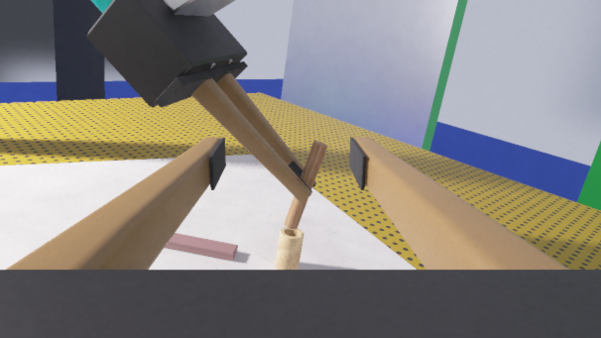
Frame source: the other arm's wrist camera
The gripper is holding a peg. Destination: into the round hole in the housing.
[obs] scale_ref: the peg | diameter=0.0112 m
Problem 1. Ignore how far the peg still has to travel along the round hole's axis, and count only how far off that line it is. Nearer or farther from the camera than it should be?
nearer

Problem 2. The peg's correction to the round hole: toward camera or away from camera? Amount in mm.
Away from camera, 3.1 mm.

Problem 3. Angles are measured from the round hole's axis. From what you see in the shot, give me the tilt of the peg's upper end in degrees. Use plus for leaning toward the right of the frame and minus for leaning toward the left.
11°
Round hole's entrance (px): (292, 232)
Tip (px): (290, 225)
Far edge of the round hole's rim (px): (292, 228)
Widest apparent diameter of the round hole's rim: 15 px
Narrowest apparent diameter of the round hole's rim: 7 px
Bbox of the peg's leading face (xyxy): [283, 222, 297, 229]
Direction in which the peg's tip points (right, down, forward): [-0.32, 0.91, 0.25]
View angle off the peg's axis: 67°
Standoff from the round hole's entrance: 7.3 mm
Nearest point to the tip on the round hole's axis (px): (293, 224)
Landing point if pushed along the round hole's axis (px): (289, 233)
